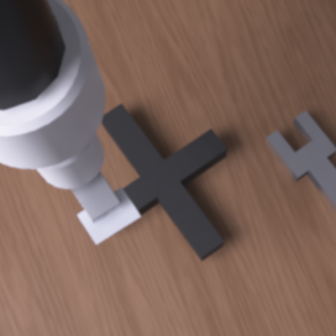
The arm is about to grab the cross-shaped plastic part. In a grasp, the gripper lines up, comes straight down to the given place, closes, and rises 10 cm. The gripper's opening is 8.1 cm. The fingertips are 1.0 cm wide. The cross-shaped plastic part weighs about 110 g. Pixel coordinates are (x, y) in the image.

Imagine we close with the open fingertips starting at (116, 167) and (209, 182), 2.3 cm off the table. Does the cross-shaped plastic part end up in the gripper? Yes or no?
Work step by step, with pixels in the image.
Way in: clear.
Between the pads: nothing. They close 0.3 cm short of it.
Answer: No
